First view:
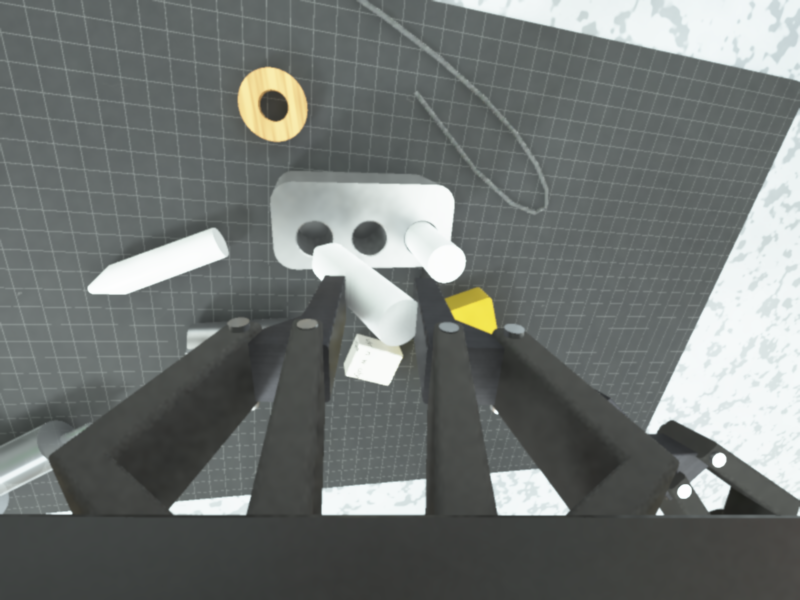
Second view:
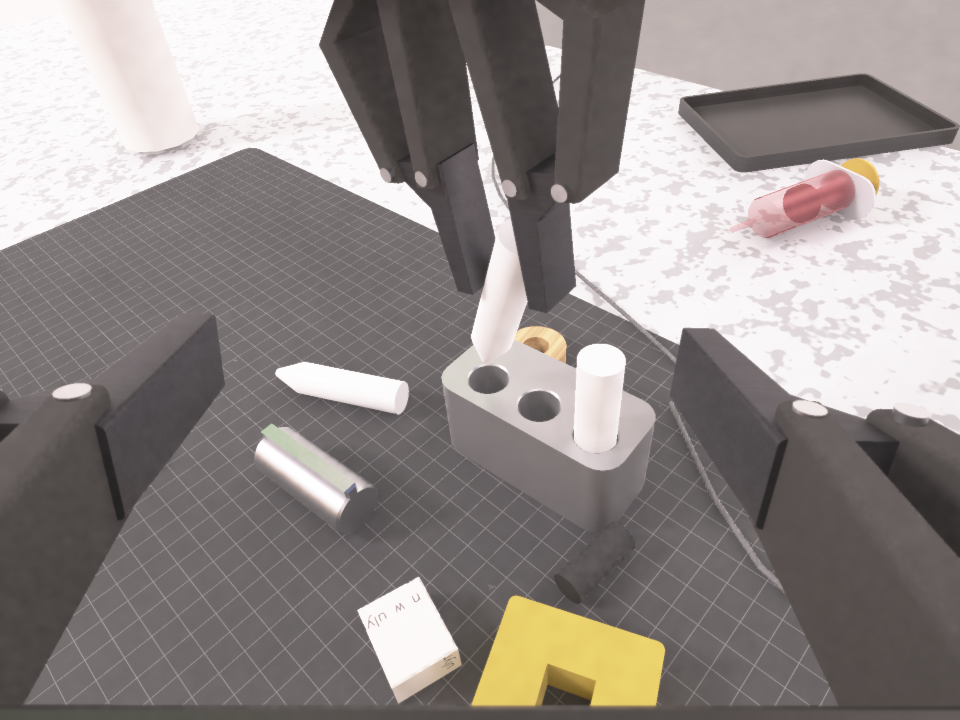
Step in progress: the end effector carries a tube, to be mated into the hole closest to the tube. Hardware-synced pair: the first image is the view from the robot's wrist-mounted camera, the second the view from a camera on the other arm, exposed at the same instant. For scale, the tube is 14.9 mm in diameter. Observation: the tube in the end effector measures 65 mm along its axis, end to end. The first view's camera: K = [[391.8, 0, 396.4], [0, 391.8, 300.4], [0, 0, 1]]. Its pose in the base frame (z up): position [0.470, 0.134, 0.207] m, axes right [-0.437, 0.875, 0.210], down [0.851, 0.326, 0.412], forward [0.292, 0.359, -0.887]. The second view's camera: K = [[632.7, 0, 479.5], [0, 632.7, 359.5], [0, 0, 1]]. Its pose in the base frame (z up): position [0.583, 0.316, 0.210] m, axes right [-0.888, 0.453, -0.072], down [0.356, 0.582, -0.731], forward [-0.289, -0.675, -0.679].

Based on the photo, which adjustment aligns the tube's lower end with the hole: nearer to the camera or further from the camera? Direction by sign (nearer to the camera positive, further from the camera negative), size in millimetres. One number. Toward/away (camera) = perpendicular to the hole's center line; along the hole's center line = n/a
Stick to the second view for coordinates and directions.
-1.8
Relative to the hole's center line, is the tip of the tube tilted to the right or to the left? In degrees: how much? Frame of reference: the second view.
Left, 12.3 degrees
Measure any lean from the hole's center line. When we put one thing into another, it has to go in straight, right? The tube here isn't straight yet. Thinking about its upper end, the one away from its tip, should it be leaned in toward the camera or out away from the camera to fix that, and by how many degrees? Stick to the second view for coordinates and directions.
Out away from the camera, 14.8 degrees.
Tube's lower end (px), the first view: (318, 250)
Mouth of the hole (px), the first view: (315, 239)
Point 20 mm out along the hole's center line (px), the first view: (316, 253)
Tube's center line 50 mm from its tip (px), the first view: (376, 301)
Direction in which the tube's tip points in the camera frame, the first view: [-0.51, -0.41, 0.75]
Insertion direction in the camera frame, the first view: [-0.21, -0.41, 0.89]
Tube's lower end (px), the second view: (486, 358)
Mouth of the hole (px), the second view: (488, 378)
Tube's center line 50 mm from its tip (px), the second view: (512, 270)
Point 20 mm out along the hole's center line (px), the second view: (485, 339)
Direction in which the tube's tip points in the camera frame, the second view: [-0.16, 0.54, 0.83]
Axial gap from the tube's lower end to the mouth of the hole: 12.1 mm
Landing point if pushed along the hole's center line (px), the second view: (488, 381)
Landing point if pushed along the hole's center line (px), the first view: (317, 242)
